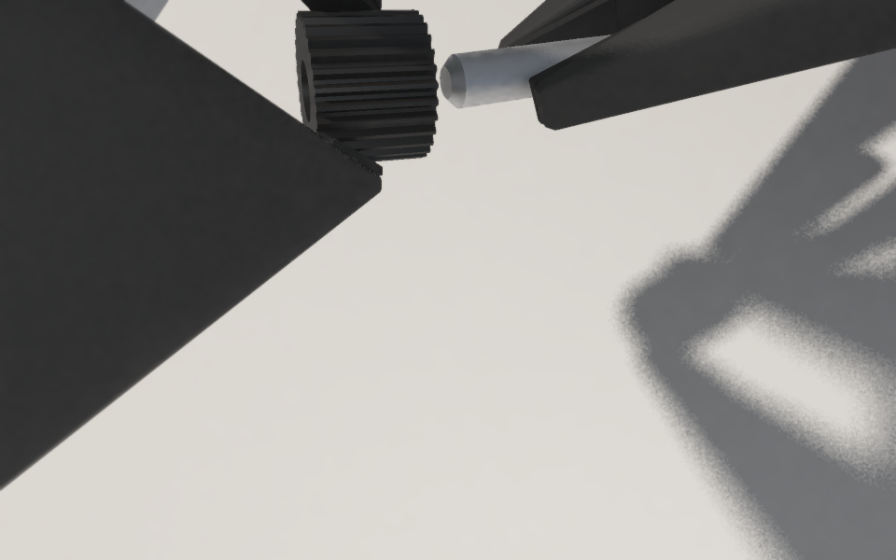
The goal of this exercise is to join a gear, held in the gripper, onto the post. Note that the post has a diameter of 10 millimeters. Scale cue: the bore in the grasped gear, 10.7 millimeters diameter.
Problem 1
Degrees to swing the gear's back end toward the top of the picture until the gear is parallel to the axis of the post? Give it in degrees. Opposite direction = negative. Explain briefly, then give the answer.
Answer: Leading end at (417, 86)
20 mm back along its center line: (307, 91)
If it were straight, that would be at (309, 100)
The difference has a component of 9.6 px toward the top of the picture
At about 5.95 px/mm, that's 9.6 / 5.95 = 1.6 mm
Its back end leans asin(1.6 / 20) = 5° that way, so its leading end points toward the bottom of the picture
Answer: -5

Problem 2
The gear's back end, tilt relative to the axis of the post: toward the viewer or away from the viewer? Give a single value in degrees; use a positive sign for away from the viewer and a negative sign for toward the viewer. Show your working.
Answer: If it were straight, the gear would be seen about 72° from end-on
It's seen about 74° from end-on
Its back end leans 74 - 72 = 2° away from the viewer, so its leading end points toward the viewer
Answer: 2

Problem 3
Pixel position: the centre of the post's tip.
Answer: (445, 83)

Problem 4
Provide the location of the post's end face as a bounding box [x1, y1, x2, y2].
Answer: [439, 66, 451, 99]

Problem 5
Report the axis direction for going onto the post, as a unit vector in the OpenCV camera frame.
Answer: [0.92, -0.22, 0.32]

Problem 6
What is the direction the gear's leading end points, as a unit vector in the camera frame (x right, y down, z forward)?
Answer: [0.95, -0.13, 0.29]

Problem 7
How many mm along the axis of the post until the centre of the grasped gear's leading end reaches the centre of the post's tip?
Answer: 5.7 mm

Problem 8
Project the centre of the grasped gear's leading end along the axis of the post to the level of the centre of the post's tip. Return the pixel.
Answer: (445, 82)
